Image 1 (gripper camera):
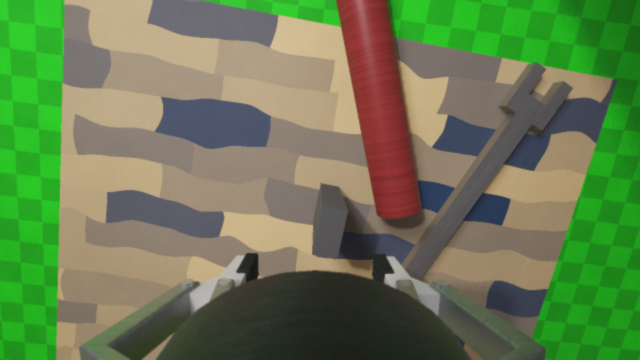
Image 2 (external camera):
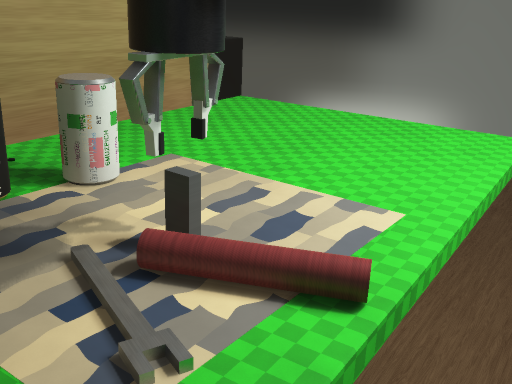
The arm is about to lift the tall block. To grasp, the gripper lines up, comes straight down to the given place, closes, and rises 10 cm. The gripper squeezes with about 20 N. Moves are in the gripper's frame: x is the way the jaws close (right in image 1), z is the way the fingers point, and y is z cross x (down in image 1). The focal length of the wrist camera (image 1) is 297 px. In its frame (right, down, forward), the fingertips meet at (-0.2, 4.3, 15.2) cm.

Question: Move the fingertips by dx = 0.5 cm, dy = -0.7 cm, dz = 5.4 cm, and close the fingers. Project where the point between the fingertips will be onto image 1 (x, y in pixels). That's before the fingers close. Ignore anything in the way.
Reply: (324, 219)

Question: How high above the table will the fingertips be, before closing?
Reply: 3.6 cm

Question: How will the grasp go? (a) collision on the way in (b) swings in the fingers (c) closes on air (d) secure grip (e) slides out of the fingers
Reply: d

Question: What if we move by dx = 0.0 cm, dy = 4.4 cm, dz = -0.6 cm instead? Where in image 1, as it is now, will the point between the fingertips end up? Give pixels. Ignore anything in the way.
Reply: (314, 349)

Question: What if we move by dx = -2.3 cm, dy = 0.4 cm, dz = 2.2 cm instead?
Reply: (276, 253)

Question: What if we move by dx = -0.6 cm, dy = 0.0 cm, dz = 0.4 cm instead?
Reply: (304, 261)

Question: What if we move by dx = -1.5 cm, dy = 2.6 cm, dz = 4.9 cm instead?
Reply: (294, 267)
